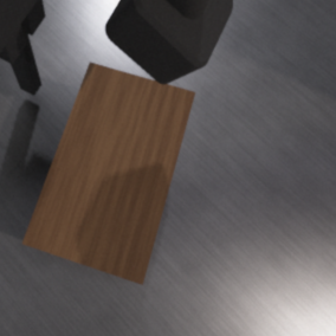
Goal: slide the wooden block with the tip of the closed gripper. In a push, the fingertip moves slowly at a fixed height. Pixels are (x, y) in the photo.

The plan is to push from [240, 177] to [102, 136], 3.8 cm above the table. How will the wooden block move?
It slides, and turns counterclockwise by about 30° (seen from above).
